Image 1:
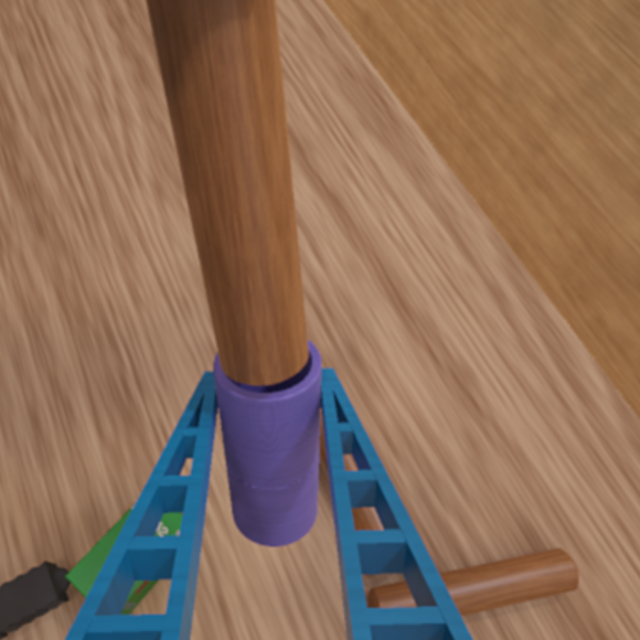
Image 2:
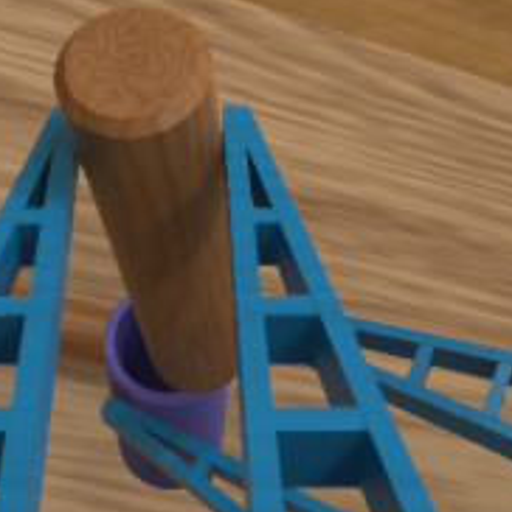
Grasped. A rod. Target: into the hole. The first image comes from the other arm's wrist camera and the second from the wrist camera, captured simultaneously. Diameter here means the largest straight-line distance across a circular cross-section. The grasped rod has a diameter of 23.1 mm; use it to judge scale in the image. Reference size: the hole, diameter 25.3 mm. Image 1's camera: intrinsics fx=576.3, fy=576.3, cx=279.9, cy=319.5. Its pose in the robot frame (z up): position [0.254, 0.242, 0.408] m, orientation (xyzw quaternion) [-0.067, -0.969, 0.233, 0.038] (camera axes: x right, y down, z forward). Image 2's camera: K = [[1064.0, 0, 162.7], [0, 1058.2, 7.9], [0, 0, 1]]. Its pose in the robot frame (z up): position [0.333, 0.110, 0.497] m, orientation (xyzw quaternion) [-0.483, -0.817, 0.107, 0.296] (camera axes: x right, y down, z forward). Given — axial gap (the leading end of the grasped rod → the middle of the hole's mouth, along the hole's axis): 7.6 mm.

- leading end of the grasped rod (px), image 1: [265, 361]
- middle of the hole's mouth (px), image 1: [267, 361]
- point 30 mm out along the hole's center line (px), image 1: [262, 271]
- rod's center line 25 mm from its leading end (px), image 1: [252, 279]
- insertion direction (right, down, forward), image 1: [0.02, 0.79, 0.62]
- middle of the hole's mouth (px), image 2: [167, 339]
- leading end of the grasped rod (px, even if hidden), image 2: [199, 345]
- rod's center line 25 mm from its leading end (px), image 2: [189, 304]
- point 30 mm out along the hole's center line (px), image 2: [165, 285]
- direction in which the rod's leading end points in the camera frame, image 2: [0.11, 0.60, 0.79]
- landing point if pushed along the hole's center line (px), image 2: [199, 358]
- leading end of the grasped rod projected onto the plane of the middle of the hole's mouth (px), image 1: [266, 382]

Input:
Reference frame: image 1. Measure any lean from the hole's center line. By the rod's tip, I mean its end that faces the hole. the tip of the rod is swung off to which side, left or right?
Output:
right

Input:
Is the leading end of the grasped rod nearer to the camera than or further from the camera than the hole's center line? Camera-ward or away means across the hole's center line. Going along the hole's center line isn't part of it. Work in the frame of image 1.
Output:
nearer

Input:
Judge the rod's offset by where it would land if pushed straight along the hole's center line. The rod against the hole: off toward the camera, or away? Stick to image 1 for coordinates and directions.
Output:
toward the camera

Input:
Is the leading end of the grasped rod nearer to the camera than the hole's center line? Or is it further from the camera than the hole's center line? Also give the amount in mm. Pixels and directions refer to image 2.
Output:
4.4 mm nearer
